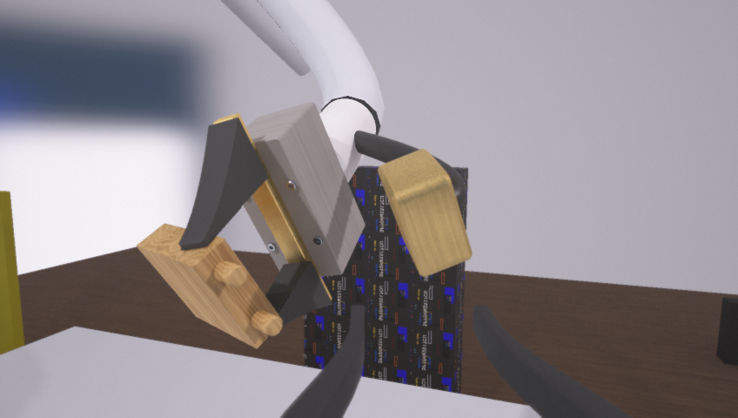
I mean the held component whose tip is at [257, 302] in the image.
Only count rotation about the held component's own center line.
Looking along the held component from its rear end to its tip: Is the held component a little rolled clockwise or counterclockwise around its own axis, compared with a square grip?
Clockwise
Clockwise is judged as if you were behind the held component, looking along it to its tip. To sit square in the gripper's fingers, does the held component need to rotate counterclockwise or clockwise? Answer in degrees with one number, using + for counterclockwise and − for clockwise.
4
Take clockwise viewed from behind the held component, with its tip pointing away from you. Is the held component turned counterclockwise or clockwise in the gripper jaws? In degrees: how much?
Clockwise, 4°
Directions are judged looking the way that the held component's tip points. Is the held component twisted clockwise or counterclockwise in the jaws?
Clockwise
